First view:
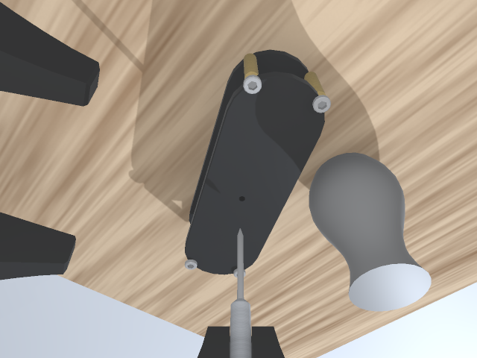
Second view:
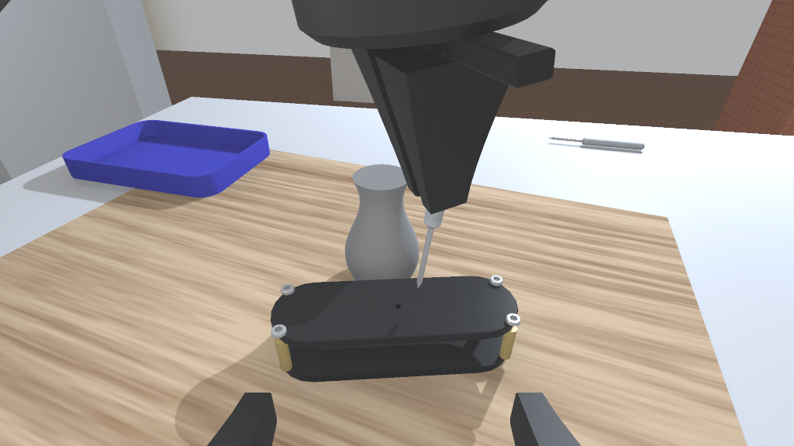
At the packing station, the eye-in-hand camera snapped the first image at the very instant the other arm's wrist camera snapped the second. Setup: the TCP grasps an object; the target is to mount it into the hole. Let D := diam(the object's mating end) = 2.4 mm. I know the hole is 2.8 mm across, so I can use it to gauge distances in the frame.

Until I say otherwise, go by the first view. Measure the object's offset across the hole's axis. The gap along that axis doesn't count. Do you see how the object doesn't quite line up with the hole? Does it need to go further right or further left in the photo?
It needs to go further right.
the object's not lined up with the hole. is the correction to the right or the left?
to the right
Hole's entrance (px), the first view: [242, 198]
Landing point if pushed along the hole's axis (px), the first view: [239, 213]
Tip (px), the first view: [240, 228]
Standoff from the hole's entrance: 8.9 mm
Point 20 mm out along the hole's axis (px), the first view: [242, 233]
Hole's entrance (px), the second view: [398, 306]
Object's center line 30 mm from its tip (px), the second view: [430, 229]
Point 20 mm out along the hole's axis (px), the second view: [398, 271]
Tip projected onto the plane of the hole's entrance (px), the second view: [417, 302]
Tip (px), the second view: [418, 287]
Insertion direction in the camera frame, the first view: [-0.01, -0.62, 0.78]
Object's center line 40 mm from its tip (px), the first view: [240, 324]
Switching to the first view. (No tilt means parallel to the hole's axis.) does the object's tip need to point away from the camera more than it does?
yes
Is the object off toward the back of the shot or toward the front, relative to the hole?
Toward the back
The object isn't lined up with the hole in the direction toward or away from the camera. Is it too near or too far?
Too far
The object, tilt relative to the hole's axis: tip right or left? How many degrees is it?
Right, 0.8°
